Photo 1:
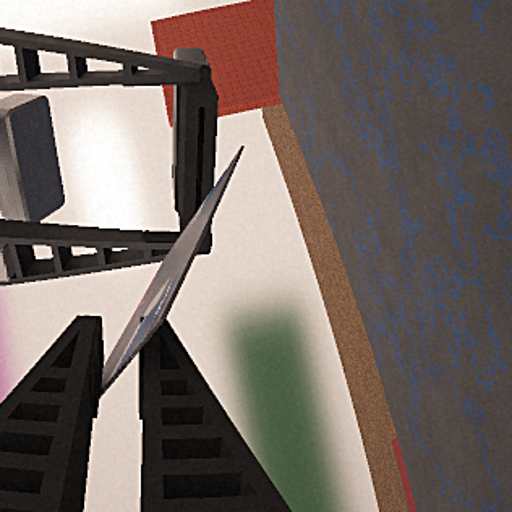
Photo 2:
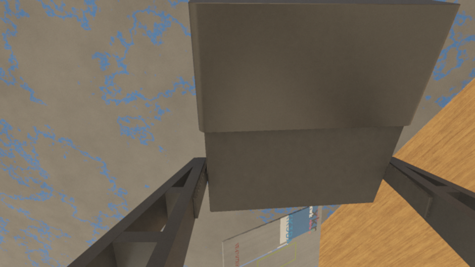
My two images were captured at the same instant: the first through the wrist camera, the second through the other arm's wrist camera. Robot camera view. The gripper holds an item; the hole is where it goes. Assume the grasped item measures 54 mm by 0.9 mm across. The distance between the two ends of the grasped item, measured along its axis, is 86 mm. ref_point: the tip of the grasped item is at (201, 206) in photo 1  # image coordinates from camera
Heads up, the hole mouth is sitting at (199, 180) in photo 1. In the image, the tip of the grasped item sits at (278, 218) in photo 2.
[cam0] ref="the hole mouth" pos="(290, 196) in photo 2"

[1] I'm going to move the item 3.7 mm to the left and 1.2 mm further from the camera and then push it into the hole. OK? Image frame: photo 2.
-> Not yet. That move goes the wrong way. Swing the item's tail end 6° to the left and 17° further from the camera, pivoting on its tip. Twist it 28° anticlockwise, as seen from its tail end. Move the item 3.7 mm to the right and 1.2 mm further from the camera. Then slide it straight in.
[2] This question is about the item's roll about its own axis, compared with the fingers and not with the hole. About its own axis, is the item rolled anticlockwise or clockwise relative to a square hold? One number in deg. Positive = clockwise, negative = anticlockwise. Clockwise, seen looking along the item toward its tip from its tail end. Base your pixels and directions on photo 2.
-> 28
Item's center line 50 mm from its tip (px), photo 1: (157, 293)
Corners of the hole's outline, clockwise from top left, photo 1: (198, 107), (205, 107), (199, 244), (193, 244)
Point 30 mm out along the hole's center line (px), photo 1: (207, 223)
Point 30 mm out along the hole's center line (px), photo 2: (283, 243)
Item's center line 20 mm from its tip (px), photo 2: (277, 258)
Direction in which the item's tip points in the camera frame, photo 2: [-0.02, -0.97, -0.25]
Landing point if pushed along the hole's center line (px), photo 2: (281, 197)
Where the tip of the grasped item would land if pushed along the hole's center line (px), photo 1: (199, 189)
